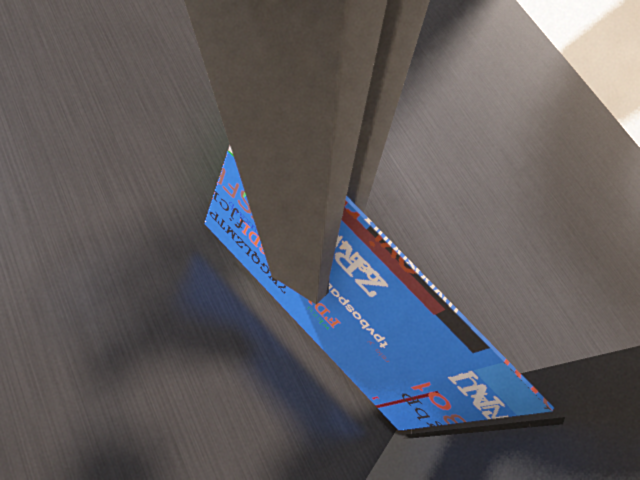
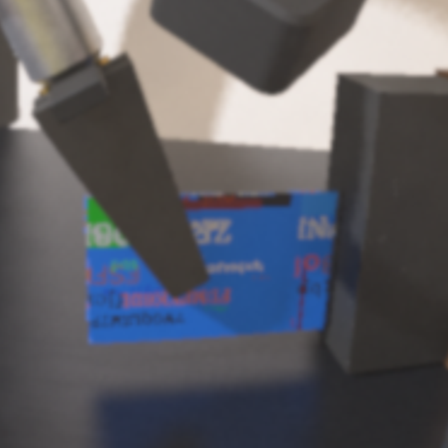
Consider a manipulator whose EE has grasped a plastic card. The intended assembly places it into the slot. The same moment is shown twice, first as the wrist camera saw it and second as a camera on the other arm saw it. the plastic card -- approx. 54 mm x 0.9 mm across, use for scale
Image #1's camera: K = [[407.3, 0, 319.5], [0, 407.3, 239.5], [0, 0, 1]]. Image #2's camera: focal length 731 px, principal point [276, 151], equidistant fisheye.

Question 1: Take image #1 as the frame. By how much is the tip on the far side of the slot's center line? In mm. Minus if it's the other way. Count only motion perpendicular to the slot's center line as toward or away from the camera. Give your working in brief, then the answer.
Image #1: tip at [459, 421], slot at [466, 430]
Image #2: tip at [329, 262], slot at [336, 262]
Let g be the gap along the axis, d the offset away from image #1's camera, and s the offset to the right in image #1
s ≈ 0.3 mm
In image #1 it looks 2.2 mm out along the axis: 0.9 g + 0.44 d = 2.2
In image #2 it looks -0.1 mm across the axis (down is positive): 0.54 d - 0.84 s = -0.1
Solving: g = 2.3 mm, d = 0.3 mm
Answer: +0.3
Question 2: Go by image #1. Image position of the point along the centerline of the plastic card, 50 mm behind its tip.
[318, 273]
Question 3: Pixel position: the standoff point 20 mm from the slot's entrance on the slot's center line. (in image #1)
[407, 369]
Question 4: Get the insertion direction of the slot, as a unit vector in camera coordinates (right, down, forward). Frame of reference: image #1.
[0.69, 0.72, -0.07]
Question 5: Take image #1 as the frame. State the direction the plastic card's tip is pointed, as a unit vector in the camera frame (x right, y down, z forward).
[0.69, 0.72, -0.07]
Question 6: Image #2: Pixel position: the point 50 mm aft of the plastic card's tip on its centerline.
[192, 269]
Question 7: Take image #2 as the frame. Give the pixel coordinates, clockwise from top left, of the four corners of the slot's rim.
[342, 190], [344, 192], [330, 328], [328, 326]
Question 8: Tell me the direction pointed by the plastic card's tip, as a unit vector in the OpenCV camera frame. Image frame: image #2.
[0.96, -0.01, 0.29]
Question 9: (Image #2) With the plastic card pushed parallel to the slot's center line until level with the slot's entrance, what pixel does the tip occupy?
[335, 261]
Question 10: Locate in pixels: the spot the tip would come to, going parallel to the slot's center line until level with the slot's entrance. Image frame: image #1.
[466, 429]
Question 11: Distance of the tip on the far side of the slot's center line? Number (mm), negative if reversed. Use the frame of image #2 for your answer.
+0.4
